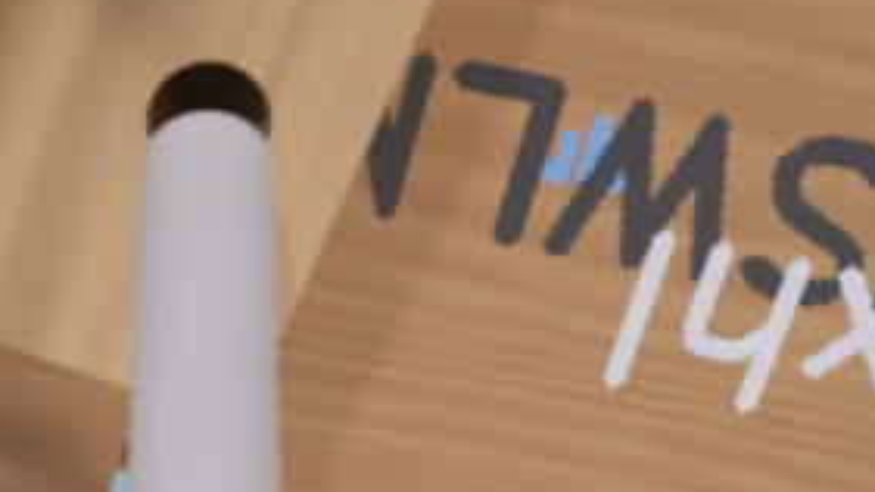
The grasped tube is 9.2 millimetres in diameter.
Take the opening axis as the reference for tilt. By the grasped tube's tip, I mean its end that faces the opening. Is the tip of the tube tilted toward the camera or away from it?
toward
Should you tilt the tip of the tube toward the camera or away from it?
away
